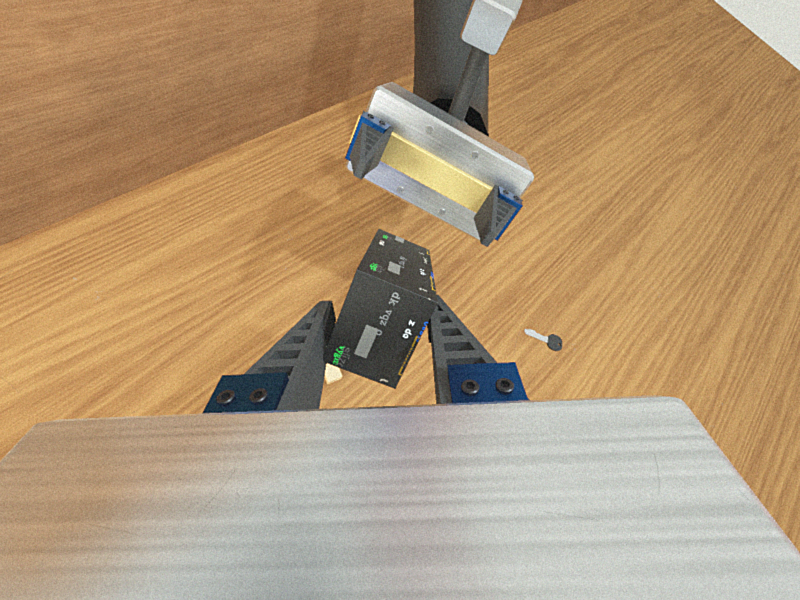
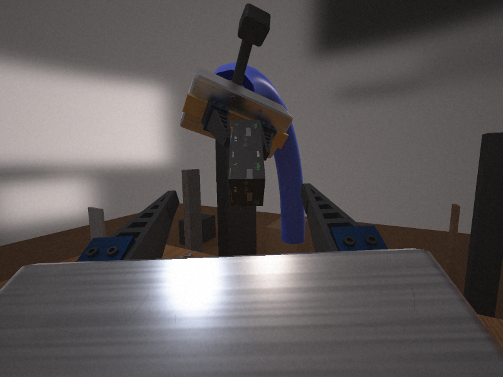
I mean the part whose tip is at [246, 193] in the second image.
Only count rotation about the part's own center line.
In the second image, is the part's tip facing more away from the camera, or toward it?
Toward

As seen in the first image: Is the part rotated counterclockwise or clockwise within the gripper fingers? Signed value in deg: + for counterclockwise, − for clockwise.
-26

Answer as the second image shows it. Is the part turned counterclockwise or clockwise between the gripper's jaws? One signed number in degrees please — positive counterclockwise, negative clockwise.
+26

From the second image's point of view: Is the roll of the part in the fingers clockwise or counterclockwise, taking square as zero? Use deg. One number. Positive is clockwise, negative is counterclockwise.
-26
